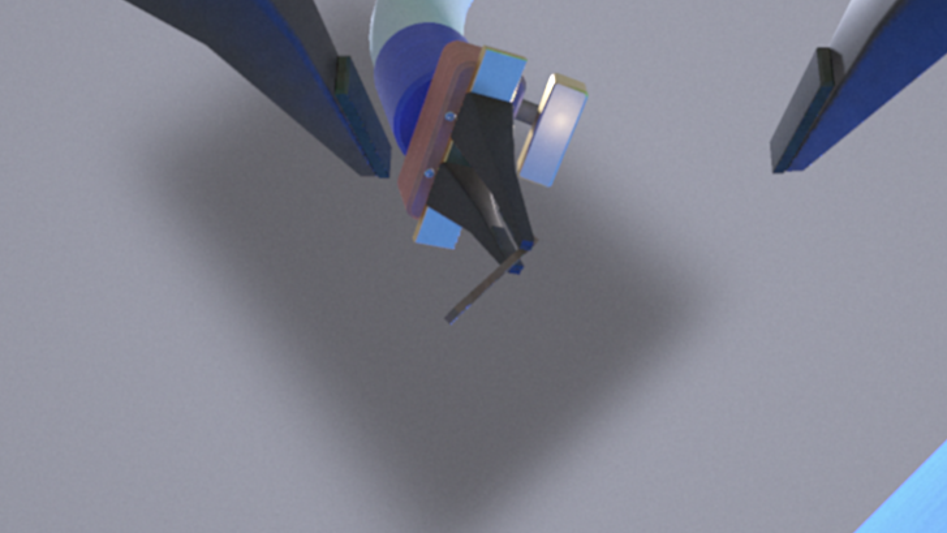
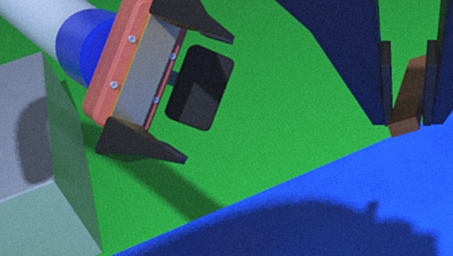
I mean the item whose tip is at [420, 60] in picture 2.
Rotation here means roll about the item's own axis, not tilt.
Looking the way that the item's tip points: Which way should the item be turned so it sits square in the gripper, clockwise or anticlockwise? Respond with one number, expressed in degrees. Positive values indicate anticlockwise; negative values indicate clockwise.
-17.8

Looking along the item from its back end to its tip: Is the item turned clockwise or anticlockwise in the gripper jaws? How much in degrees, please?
17.8 degrees anticlockwise

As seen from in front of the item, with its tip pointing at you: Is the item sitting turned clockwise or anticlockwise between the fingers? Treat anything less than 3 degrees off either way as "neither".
Clockwise

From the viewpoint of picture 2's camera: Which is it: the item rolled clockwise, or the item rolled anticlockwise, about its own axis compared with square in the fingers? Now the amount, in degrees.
17.8 degrees anticlockwise
